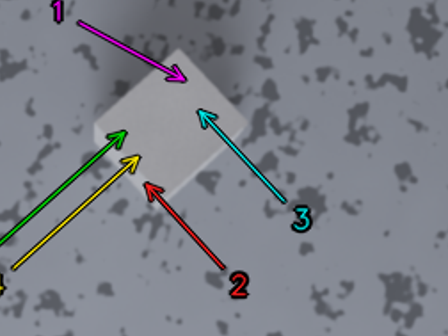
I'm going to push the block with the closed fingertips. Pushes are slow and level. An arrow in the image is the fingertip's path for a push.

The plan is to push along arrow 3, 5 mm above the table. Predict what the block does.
It slides, and turns counterclockwise by about 45° (seen from above).
